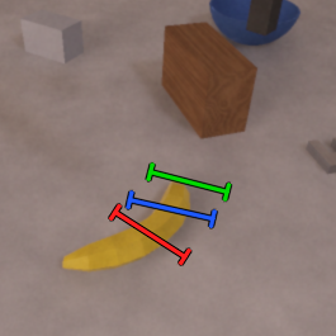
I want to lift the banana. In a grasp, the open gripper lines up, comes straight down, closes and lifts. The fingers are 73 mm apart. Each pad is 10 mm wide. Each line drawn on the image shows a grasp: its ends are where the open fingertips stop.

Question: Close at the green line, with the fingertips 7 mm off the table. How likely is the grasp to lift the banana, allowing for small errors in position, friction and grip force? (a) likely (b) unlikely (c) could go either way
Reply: b
